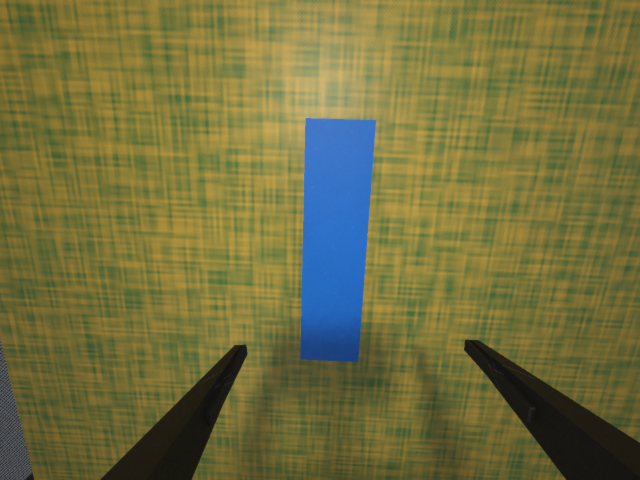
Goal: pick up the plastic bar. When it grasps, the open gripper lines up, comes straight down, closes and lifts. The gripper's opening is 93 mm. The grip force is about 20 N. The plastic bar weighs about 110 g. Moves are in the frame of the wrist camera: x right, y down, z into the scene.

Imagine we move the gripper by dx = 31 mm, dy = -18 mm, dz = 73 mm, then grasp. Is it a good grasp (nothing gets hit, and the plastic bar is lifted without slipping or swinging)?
No
